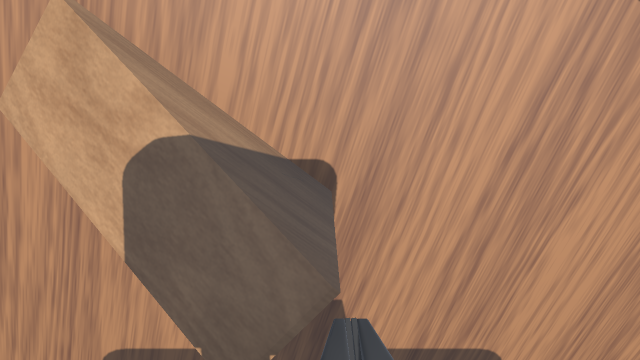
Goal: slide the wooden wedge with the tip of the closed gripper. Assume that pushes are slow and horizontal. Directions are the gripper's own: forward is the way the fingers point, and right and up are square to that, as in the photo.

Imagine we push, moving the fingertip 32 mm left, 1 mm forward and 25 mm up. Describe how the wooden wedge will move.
It slides along with almost no turn.

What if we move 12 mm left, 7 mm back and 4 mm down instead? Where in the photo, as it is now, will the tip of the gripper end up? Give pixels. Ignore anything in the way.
[303, 354]

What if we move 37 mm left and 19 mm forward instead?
[224, 276]
